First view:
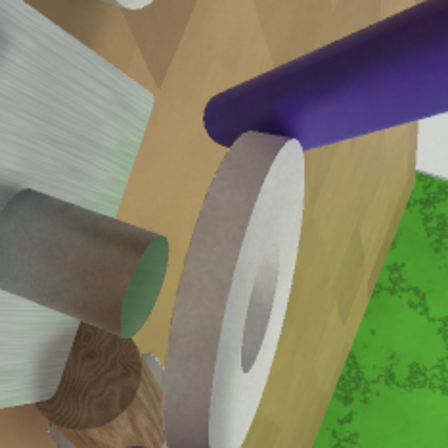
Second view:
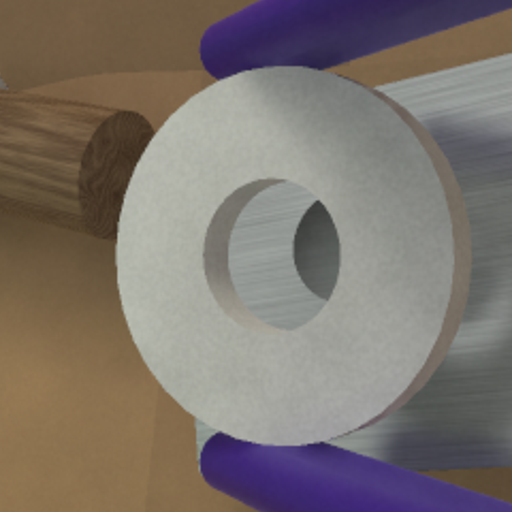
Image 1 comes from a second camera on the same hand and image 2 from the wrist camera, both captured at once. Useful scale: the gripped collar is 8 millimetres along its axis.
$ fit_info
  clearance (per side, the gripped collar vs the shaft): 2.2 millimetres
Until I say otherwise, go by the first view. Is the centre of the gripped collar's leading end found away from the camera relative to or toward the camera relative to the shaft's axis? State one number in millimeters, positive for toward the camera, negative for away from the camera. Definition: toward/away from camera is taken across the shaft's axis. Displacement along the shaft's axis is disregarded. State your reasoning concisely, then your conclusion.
The first view: leading end at (218, 296), shaft at (145, 287)
The second view: leading end at (292, 256), shaft at (344, 245)
Let g be the gap along the axis, d the offset away from the first view's camera, and s the offset downward in the first view
s ≈ -2.8 mm
In the first view it looks 12.1 mm out along the axis: 0.96 g + 0.29 d = 12.1
In the second view it looks 7.1 mm out along the axis: 0.44 g + 0.84 d + 0.32 s = 7.1
Solving: g = 11.6 mm, d = 3.5 mm
Final answer: -3.5

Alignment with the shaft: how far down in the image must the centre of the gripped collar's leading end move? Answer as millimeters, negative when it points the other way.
2.8

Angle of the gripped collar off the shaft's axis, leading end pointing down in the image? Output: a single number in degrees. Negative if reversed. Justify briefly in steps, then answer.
Leading end at (218, 296)
10 mm back along its center line: (275, 309)
If it were straight, that would be at (272, 316)
The difference has a component of 7.4 px up in the image
At about 5.99 px/mm, that's 7.4 / 5.99 = 1.2 mm
Its back end leans asin(1.2 / 10) = 7° that way, so its leading end points down in the image
Final answer: 7
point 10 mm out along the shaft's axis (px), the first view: (198, 307)
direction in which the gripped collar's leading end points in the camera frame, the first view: [-0.93, -0.22, 0.31]
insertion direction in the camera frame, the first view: [-0.89, -0.34, 0.32]
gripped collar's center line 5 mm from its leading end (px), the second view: (277, 256)
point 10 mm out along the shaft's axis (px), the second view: (317, 237)
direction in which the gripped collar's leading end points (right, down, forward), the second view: [0.57, 0.00, 0.82]
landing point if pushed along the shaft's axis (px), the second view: (325, 264)
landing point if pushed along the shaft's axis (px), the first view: (156, 274)
